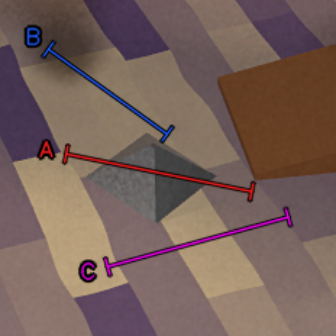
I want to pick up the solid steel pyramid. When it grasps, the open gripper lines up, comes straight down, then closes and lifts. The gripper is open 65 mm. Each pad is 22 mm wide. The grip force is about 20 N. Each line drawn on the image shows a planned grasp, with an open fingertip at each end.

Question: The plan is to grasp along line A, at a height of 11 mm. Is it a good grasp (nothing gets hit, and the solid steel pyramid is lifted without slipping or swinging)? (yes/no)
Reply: no
